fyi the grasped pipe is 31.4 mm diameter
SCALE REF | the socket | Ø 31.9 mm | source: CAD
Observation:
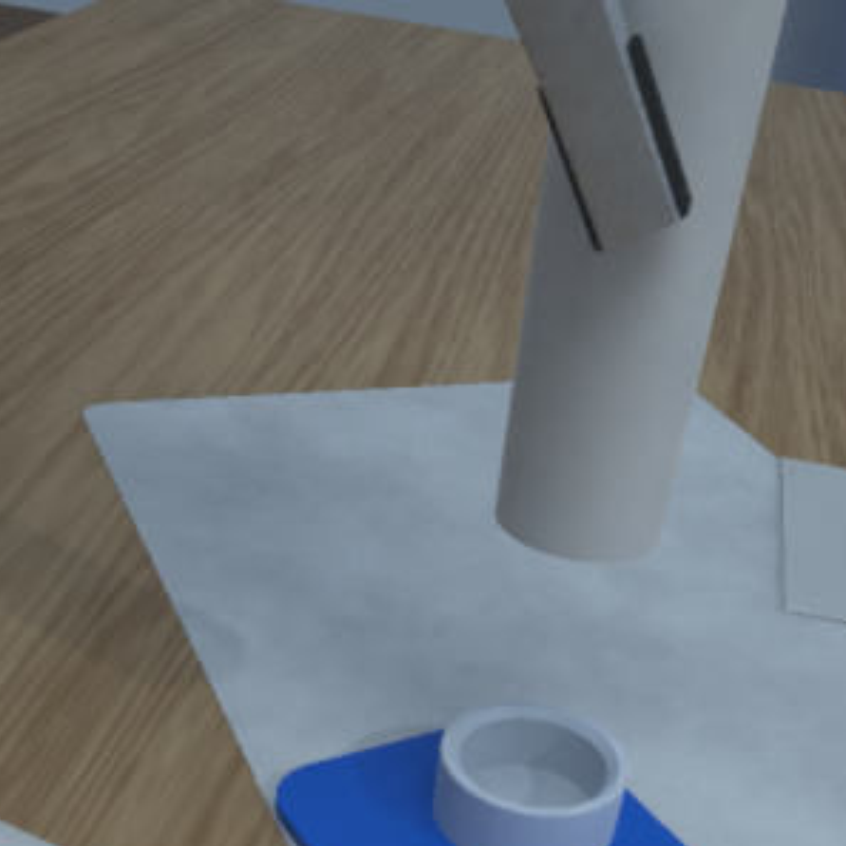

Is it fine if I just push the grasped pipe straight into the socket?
Yes. It's lined up and straight, so push it straight in.
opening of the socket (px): (534,754)
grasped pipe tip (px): (578,520)
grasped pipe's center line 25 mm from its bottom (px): (603,388)
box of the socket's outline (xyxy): [460, 710, 609, 801]
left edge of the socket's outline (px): (460,740)
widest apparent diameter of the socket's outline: 151 px
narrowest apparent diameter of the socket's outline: 88 px
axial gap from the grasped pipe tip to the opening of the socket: 53.9 mm
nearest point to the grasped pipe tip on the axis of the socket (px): (578,520)
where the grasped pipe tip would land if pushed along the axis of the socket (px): (534,754)
